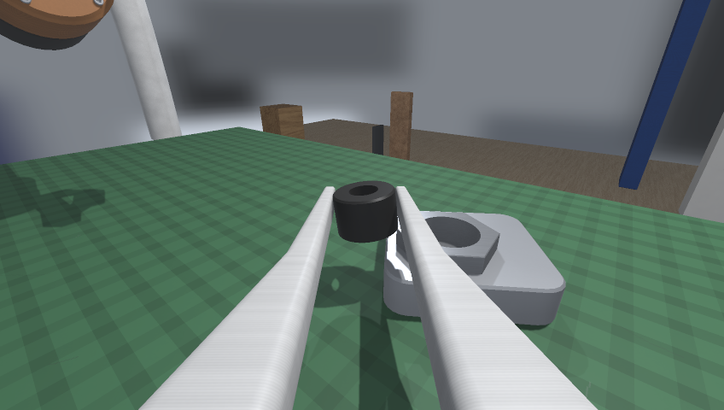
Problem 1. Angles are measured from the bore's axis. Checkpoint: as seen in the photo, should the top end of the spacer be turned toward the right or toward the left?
right

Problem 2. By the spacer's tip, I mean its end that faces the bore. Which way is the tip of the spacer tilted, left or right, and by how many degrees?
Right, 6 degrees

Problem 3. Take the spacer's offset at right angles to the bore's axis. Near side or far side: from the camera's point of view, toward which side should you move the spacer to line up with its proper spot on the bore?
Far side

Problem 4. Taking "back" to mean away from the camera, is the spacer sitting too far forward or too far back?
too far forward

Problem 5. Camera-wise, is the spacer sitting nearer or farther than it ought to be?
nearer

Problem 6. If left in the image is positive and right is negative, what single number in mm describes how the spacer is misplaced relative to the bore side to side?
+42 mm

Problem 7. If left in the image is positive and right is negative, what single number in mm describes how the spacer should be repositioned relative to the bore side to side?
-42 mm

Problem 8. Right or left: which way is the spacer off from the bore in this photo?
It's off to the left.
